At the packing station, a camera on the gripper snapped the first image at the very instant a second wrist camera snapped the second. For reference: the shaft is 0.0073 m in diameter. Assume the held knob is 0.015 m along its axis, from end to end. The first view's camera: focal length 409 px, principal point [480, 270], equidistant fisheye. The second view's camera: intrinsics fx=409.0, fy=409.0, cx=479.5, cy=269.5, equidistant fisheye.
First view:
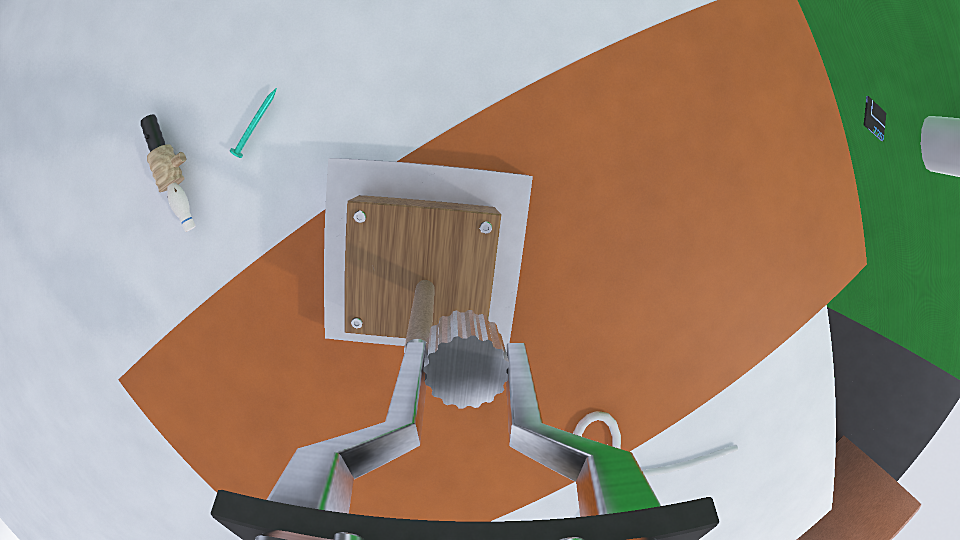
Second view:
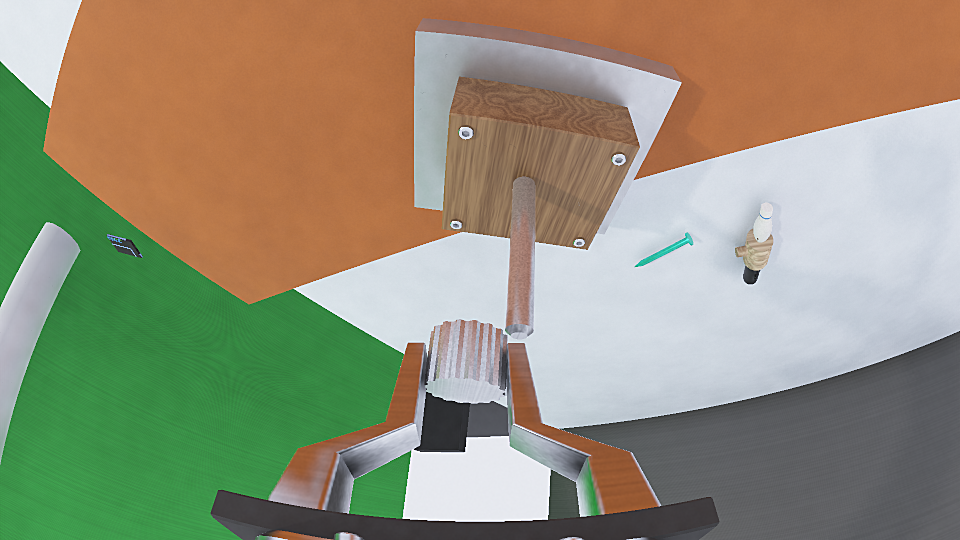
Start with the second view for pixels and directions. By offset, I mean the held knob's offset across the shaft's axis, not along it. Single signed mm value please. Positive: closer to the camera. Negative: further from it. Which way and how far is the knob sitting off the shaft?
-2
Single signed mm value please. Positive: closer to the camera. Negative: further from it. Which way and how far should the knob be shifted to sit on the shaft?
2
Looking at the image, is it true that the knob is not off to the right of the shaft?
Yes
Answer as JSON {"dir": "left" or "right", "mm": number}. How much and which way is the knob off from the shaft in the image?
{"dir": "left", "mm": 12}
